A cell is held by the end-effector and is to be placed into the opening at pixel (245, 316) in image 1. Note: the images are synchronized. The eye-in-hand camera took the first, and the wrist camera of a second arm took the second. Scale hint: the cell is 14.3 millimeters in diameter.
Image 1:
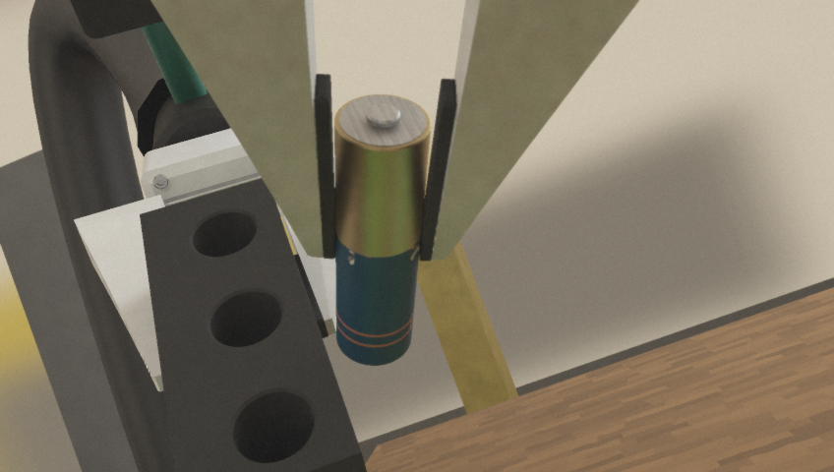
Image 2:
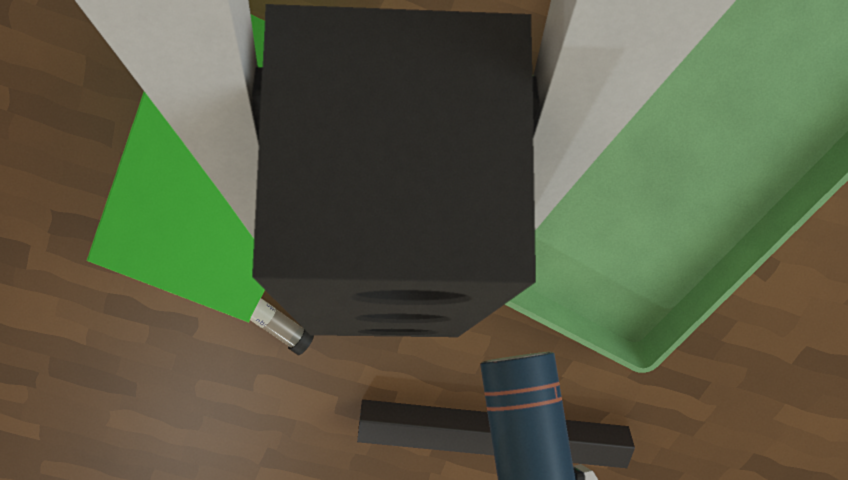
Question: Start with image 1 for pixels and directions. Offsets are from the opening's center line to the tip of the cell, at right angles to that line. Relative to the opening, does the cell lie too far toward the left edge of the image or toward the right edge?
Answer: It lies too far toward the right edge.

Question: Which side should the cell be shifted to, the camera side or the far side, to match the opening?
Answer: The far side, 20 mm.

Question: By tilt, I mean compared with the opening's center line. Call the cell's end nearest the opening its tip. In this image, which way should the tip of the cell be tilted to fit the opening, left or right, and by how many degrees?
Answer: Right, 9 degrees

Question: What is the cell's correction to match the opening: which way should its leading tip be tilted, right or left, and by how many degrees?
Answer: Right, 9 degrees
